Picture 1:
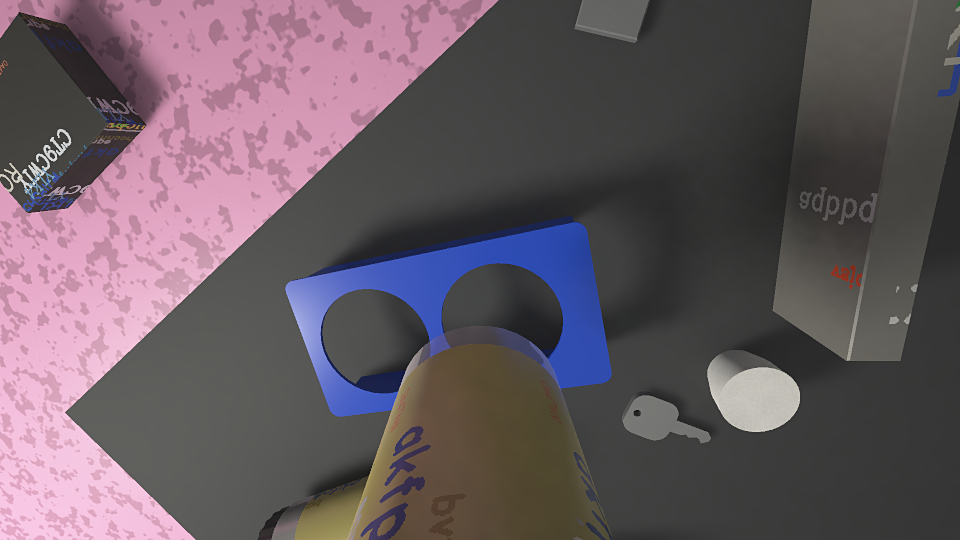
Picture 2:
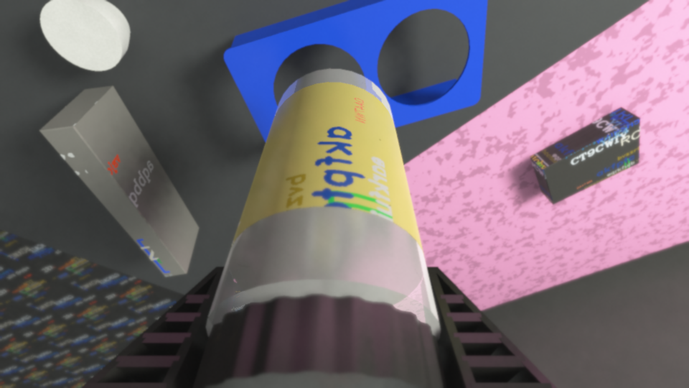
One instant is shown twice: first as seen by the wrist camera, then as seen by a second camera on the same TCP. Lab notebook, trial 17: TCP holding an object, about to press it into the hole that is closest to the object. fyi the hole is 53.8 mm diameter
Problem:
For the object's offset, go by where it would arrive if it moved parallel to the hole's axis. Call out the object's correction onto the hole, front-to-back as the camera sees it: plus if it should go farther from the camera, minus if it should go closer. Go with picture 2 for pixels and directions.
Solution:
+6 mm
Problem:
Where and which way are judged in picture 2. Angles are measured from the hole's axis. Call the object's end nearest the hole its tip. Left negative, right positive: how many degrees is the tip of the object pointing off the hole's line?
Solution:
8.1°
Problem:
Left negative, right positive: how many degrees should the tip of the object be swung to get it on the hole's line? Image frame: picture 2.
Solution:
-8.1°
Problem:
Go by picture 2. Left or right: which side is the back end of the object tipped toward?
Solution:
Left
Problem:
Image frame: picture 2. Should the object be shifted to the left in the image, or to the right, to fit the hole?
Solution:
It should be shifted to the left.
